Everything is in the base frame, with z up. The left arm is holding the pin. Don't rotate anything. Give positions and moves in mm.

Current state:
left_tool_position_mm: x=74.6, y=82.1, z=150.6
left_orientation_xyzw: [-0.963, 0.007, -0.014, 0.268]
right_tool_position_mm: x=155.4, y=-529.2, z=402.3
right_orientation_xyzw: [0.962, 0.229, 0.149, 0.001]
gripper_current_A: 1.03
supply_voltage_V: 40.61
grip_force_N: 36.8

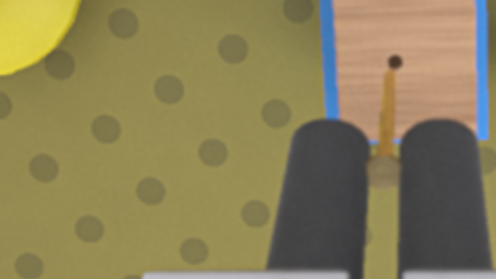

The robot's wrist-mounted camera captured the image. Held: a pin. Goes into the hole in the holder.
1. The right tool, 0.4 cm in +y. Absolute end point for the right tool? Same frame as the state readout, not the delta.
x=155.4, y=-525.2, z=402.3
